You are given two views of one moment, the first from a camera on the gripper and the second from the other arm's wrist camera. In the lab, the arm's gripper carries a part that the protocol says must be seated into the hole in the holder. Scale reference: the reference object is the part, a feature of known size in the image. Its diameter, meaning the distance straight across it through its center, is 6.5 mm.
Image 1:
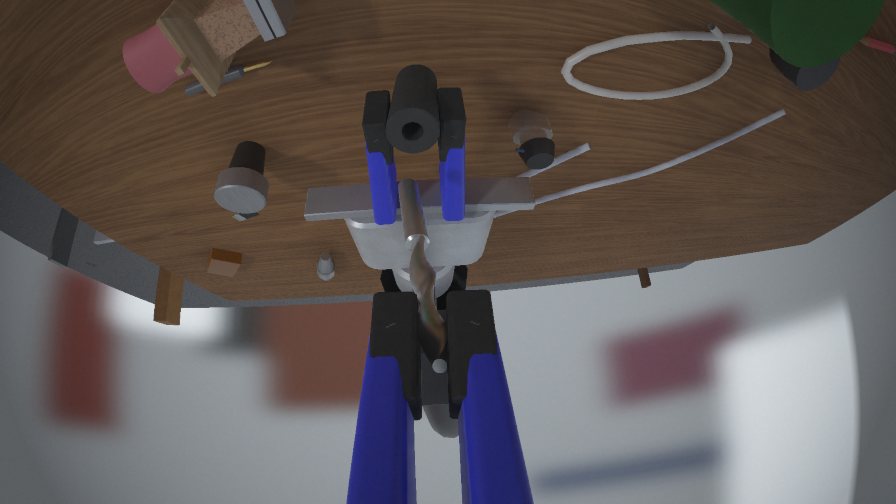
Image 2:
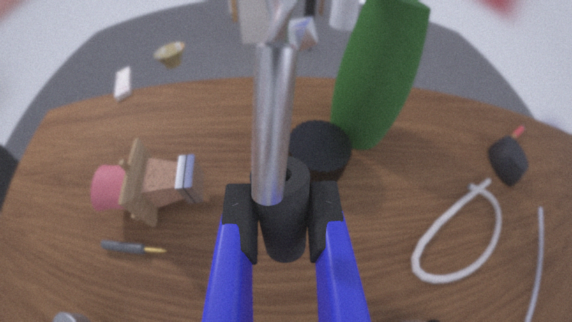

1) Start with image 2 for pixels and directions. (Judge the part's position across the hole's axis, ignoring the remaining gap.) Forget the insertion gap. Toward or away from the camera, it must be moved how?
Away from the camera
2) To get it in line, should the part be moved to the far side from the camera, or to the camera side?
To the far side from the camera, 15.7 mm.
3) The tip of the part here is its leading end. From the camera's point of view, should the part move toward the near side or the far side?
Toward the far side.
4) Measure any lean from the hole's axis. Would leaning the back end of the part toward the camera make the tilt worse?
No
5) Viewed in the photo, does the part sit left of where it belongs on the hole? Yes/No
Yes
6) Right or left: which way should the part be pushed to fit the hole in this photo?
It should be pushed to the right.
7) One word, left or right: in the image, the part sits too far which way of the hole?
left
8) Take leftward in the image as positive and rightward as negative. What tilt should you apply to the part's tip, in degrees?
-8°
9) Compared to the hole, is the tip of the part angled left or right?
Left.
